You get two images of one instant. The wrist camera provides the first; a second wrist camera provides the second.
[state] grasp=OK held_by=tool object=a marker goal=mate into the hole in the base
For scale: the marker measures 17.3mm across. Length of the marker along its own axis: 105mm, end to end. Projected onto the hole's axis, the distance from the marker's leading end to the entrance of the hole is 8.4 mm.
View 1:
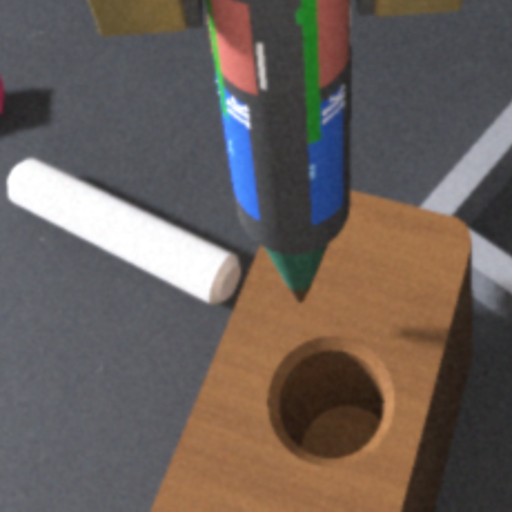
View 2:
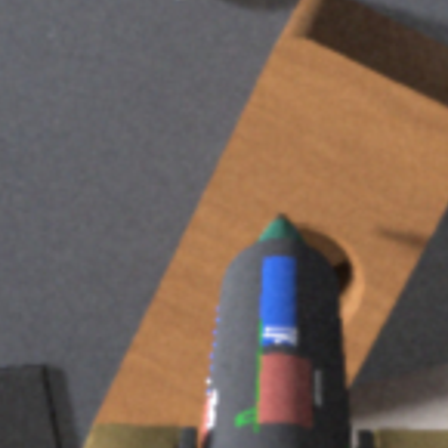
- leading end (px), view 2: (282, 217)
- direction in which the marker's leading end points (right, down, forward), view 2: [-0.02, -0.29, 0.96]
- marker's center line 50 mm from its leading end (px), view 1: (289, 138)
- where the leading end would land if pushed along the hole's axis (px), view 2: (287, 201)
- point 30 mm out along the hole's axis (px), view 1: (308, 325)
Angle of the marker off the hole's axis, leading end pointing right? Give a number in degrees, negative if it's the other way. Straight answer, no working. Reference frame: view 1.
-5.6
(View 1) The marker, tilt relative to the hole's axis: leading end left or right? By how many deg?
left, 5.6°
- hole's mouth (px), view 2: (302, 281)
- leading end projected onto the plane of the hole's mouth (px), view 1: (306, 318)
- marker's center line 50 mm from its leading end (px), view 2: (279, 344)
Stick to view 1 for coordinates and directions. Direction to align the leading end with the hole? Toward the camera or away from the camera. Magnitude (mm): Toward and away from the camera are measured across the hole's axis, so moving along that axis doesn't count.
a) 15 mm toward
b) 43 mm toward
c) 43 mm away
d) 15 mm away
a
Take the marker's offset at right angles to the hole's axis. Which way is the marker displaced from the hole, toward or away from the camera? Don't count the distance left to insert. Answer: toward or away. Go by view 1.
away
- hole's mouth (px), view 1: (330, 398)
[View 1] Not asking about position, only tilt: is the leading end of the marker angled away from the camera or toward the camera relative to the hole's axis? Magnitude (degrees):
away, 1.5°
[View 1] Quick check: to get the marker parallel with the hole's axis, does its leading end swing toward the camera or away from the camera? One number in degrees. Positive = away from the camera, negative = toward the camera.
-1.5
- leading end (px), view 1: (300, 297)
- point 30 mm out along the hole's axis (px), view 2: (284, 353)
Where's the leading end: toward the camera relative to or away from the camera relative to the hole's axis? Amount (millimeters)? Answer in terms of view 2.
toward, 14 mm
